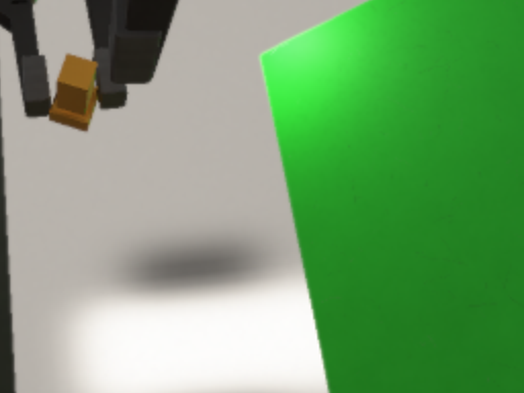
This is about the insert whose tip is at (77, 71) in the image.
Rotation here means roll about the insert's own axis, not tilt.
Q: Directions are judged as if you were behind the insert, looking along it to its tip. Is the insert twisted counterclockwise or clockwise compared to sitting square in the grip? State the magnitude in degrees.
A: 25 degrees counterclockwise
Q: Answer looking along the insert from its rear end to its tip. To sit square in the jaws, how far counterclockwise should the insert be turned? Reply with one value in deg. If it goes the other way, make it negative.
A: -25
